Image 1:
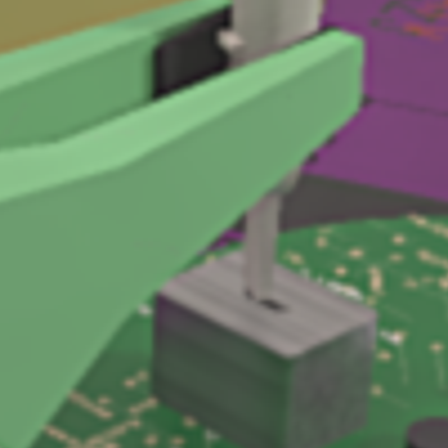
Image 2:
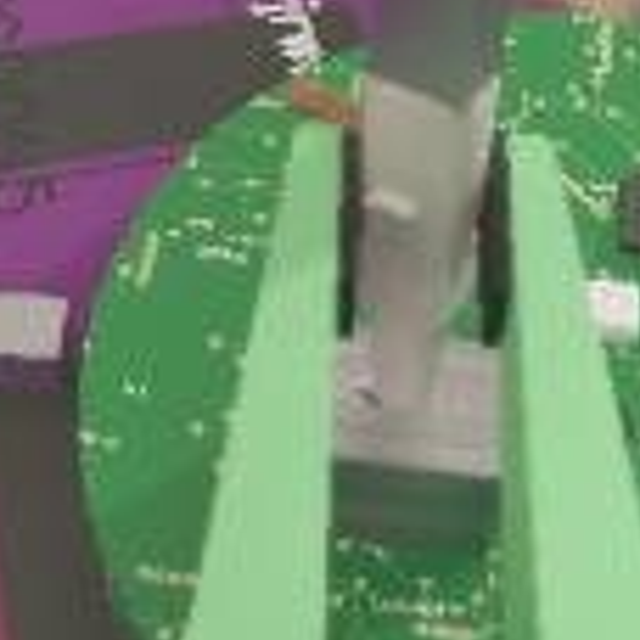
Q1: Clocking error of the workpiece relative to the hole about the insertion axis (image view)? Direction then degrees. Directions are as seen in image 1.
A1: CW 23 deg
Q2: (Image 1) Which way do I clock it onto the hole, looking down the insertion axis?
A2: Counterclockwise
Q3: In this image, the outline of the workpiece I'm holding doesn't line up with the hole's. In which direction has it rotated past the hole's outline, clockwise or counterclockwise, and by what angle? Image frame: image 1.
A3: Clockwise, 23°.
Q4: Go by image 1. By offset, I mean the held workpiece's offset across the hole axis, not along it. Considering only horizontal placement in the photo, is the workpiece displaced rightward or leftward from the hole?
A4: It's displaced leftward.
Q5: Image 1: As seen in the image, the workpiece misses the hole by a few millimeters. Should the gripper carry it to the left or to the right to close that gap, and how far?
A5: To the right, 1 mm
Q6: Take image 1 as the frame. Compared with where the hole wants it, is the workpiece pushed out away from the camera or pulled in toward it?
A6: Pulled in
